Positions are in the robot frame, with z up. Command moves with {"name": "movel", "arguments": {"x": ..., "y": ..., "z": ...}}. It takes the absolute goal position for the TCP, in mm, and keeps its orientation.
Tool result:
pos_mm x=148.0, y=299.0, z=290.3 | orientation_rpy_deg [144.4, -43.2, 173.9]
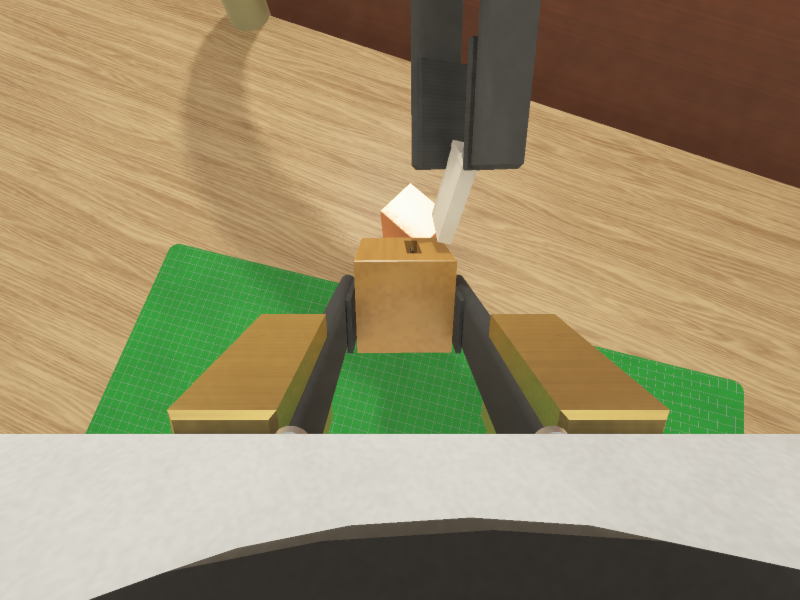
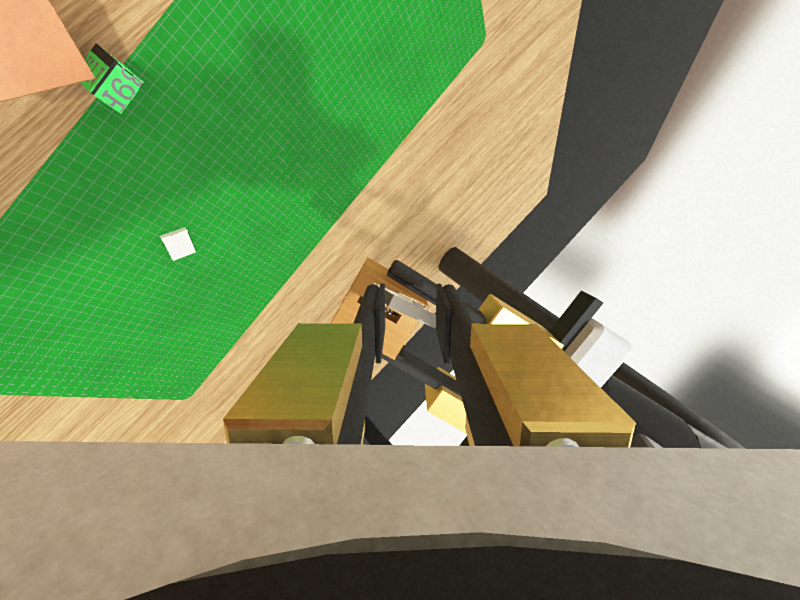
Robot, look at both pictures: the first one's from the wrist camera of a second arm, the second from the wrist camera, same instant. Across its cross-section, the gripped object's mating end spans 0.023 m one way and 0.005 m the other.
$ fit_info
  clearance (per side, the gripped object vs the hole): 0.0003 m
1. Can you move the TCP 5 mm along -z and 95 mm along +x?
{"name": "movel", "arguments": {"x": 243.0, "y": 299.0, "z": 285.3}}
